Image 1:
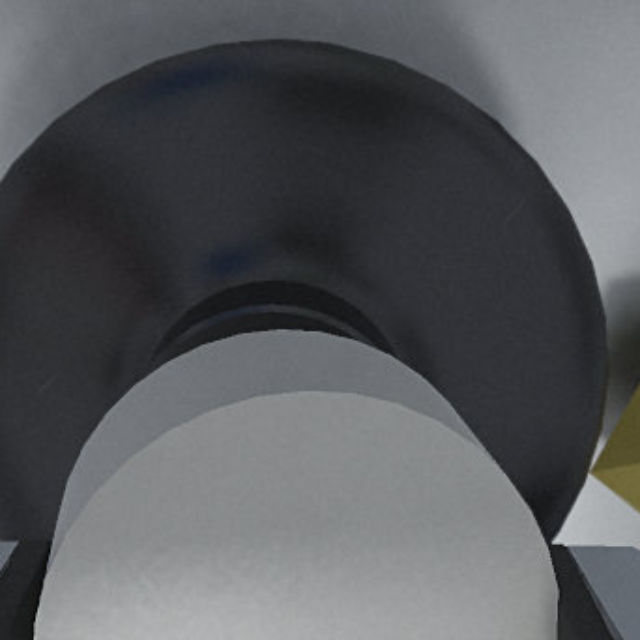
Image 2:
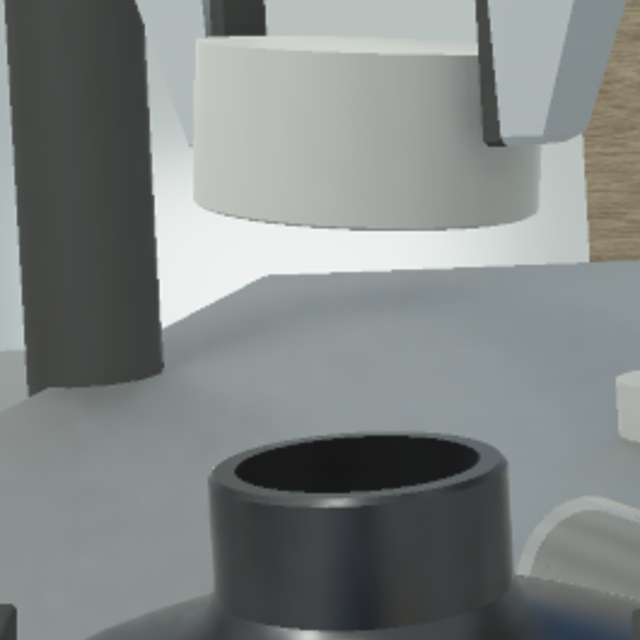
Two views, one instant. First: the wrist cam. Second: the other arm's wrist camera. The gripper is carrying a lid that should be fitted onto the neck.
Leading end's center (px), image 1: (279, 542)
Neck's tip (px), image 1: (271, 450)
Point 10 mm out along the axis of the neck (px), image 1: (269, 491)
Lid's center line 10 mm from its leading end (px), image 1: (294, 607)
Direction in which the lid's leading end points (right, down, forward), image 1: [-0.13, -0.13, 0.98]
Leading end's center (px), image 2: (365, 203)
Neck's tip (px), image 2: (357, 462)
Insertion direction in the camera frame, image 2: [0.06, 1.00, 0.01]
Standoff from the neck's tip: 2.46 cm
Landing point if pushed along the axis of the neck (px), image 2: (380, 459)
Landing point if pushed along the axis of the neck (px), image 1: (284, 430)

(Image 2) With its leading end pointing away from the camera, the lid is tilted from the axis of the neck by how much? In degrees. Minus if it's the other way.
4

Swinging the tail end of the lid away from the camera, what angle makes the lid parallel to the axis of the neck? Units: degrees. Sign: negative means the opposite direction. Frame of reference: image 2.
4

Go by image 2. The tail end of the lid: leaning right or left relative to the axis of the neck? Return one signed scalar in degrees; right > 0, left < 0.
5

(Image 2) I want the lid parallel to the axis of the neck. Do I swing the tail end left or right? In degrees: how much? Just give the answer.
Left, 5°

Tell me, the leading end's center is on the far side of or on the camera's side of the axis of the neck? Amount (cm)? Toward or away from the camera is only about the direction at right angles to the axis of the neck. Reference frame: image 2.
Far side, 0.06 cm

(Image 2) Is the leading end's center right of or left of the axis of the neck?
Right

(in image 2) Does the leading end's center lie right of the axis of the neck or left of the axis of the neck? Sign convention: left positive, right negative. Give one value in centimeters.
-0.23
